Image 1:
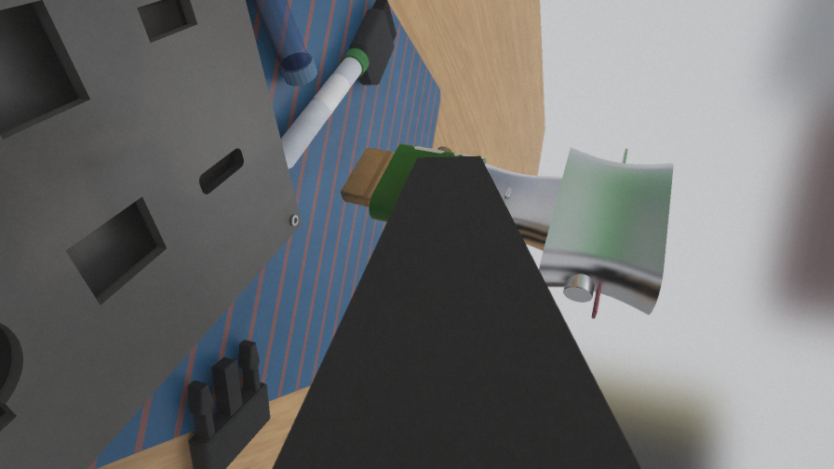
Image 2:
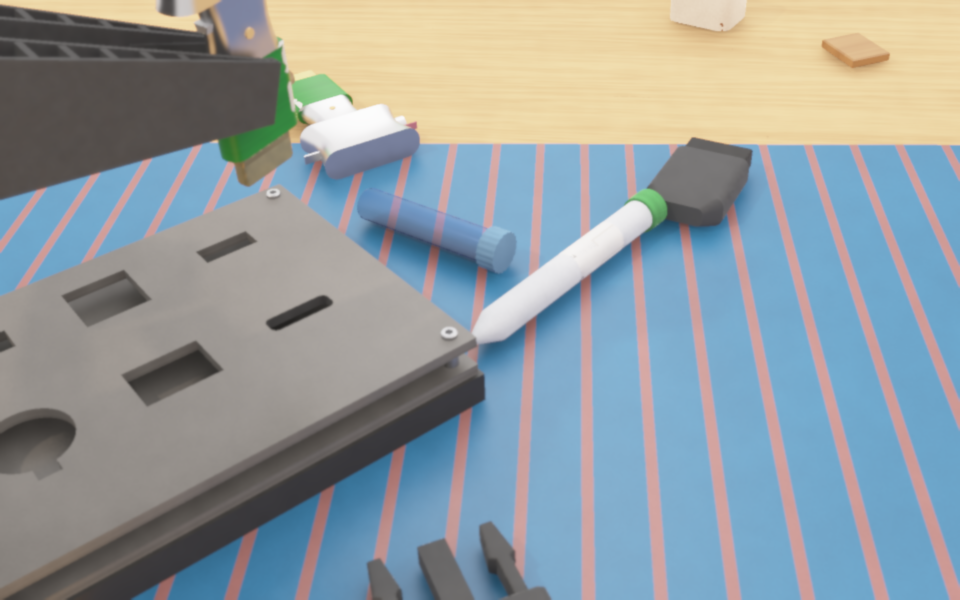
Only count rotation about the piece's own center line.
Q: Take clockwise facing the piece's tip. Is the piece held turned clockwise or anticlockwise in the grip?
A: Clockwise
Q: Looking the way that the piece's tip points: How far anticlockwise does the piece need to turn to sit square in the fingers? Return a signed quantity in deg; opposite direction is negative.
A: -16
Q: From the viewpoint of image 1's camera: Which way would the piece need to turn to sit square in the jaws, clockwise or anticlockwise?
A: Clockwise
